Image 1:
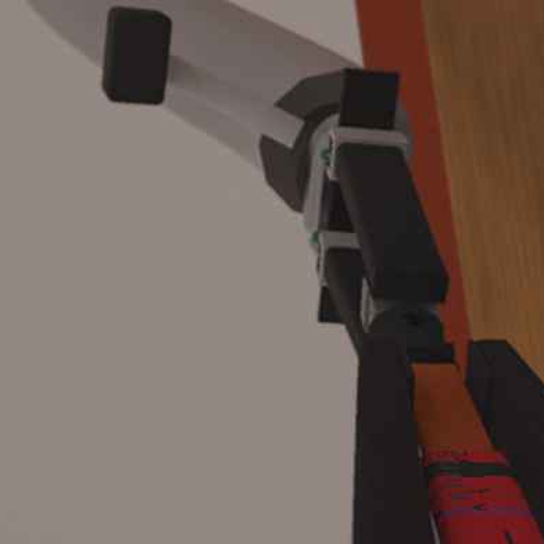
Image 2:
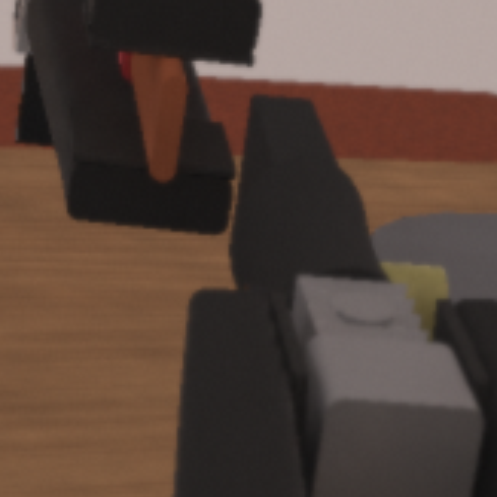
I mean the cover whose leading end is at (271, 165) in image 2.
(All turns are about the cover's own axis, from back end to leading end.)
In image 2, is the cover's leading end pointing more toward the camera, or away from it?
away
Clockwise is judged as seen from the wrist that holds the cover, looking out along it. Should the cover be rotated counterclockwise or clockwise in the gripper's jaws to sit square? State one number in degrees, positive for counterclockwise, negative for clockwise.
3.1
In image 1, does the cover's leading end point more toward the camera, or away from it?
toward
